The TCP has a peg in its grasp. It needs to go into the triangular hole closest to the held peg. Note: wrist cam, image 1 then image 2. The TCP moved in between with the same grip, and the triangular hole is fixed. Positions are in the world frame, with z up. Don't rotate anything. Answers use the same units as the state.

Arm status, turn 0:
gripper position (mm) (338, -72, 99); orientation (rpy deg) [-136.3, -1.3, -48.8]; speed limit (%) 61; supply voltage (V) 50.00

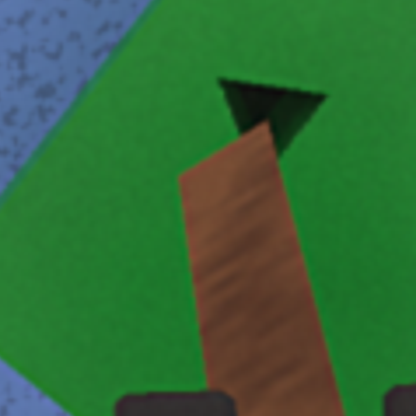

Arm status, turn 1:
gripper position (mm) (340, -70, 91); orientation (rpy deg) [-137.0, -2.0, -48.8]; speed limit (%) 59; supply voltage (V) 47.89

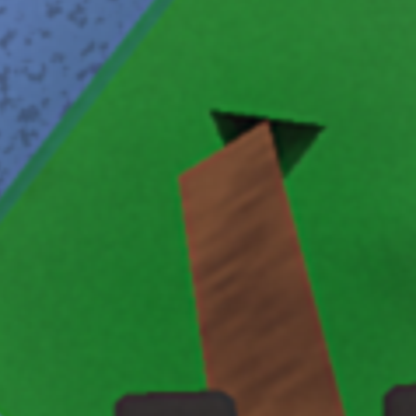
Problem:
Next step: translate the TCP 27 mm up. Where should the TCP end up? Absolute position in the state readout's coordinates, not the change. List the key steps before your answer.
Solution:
Now at (340, -70, 91)
Move by (0, 0, 27)
x: 340 + 0 = 340
y: -70 + 0 = -70
z: 91 + 27 = 118
Final answer: (340, -70, 118)
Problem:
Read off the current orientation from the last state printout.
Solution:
[-137.0, -2.0, -48.8]
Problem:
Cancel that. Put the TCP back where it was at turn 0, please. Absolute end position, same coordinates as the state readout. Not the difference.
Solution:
(338, -72, 99)
